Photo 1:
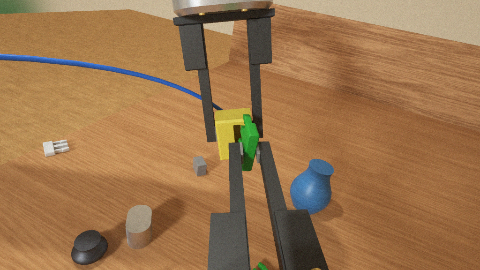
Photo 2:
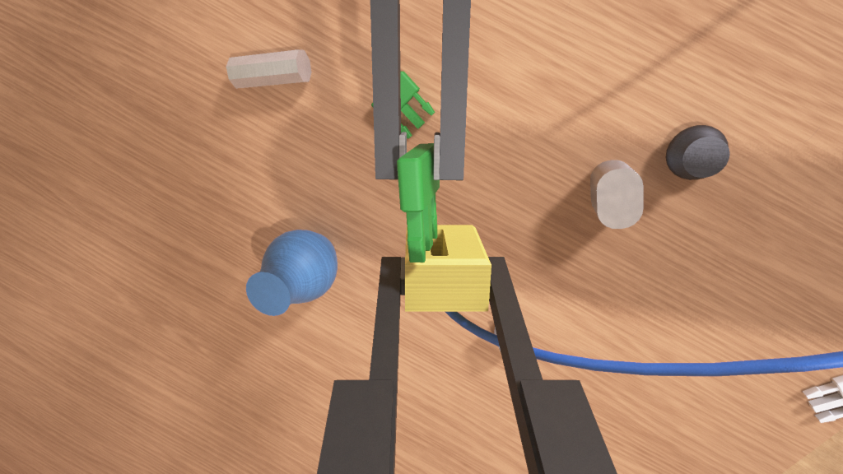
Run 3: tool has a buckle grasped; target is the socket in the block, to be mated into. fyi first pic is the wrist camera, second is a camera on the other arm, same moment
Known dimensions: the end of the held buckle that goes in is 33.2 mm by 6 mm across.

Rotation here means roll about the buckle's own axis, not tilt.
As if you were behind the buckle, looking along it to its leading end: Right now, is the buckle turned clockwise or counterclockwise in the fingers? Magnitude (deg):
Clockwise, 9.9°
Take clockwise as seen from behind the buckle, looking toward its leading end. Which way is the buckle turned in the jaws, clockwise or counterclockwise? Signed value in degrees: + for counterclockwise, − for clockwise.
-9.9
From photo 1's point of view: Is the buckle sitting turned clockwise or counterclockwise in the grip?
Clockwise
